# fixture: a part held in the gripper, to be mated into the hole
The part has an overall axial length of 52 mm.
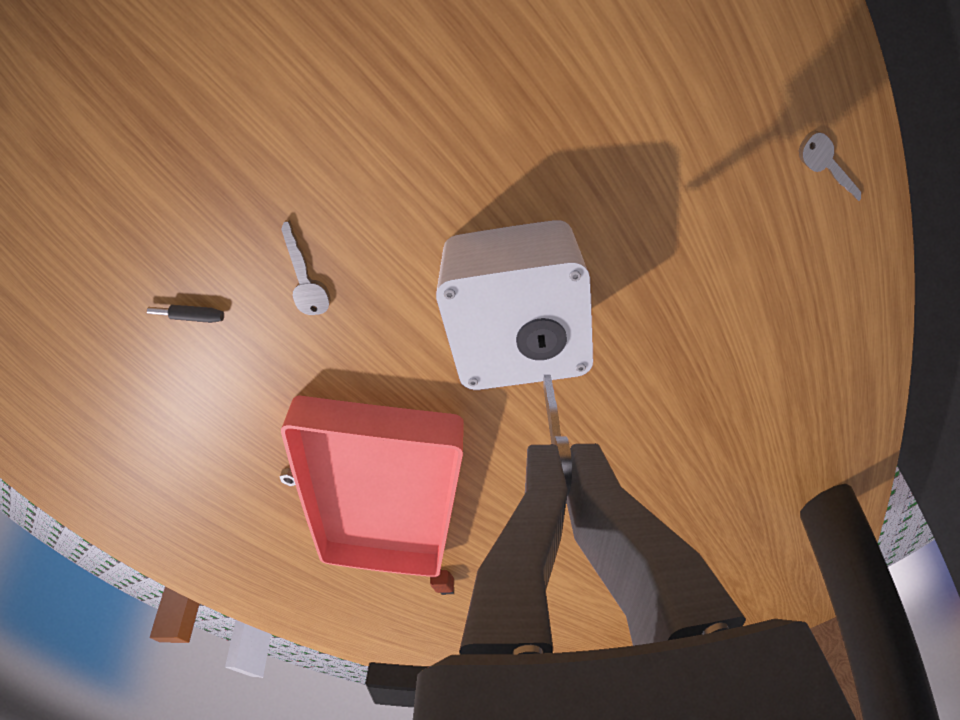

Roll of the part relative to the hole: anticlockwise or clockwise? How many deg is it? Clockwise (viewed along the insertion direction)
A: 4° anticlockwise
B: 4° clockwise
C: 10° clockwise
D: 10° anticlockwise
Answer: C
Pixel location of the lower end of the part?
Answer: (546, 376)
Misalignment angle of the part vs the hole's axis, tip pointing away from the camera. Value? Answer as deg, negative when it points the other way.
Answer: 0
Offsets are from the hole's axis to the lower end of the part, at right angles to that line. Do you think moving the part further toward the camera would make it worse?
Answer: No
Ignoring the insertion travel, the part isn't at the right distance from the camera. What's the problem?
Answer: It's too far from the camera.
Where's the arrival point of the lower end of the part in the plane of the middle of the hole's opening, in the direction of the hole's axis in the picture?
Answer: (542, 347)
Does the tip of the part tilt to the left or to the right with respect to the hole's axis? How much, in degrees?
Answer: 0°
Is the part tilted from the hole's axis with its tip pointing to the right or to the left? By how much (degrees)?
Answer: 0°
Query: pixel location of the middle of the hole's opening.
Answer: (541, 341)
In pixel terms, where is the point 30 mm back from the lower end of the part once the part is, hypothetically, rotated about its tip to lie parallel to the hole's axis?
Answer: (555, 436)
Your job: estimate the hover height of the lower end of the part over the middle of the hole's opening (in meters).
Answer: 0.0177 m
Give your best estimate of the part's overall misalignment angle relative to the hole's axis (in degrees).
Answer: 0°
